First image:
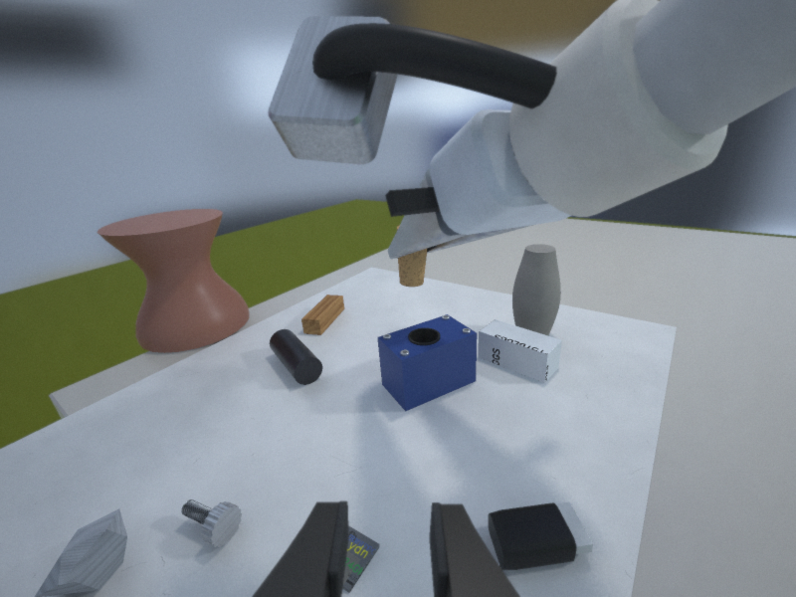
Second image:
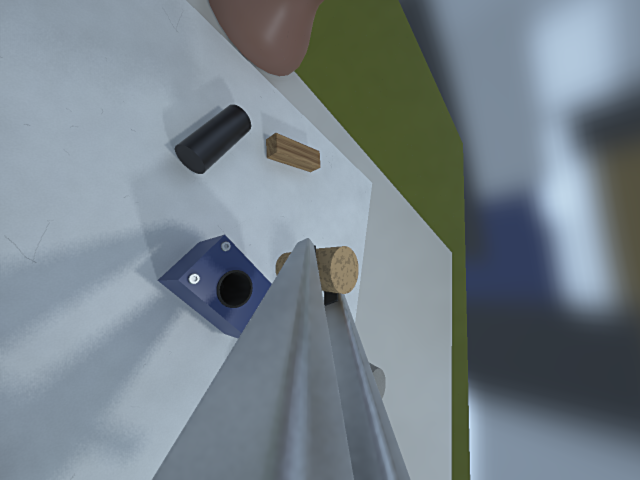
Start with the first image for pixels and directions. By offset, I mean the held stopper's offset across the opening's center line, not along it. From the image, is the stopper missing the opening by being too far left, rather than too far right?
Yes

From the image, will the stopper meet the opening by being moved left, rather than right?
No

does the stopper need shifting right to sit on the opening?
yes

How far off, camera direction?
15.5 mm too far from the camera.

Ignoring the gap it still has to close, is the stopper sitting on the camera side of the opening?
No

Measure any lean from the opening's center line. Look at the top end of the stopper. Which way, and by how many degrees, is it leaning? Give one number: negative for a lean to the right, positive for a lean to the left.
-4°

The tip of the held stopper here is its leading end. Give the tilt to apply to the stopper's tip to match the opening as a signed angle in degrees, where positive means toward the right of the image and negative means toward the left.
+4°

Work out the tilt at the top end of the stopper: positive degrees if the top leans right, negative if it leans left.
+4°
